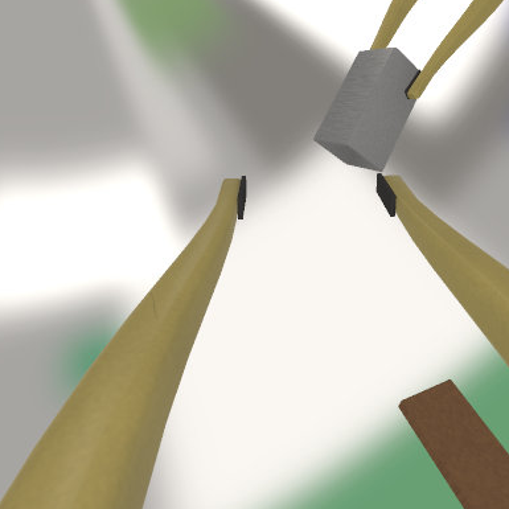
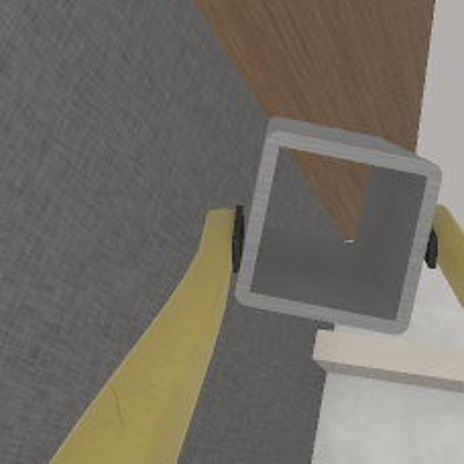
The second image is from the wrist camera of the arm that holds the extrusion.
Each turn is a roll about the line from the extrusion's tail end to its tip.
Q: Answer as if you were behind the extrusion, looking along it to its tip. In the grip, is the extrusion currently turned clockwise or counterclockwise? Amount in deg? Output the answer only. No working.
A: 13 degrees clockwise
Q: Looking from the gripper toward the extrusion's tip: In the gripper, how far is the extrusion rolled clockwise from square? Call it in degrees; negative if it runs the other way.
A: +13
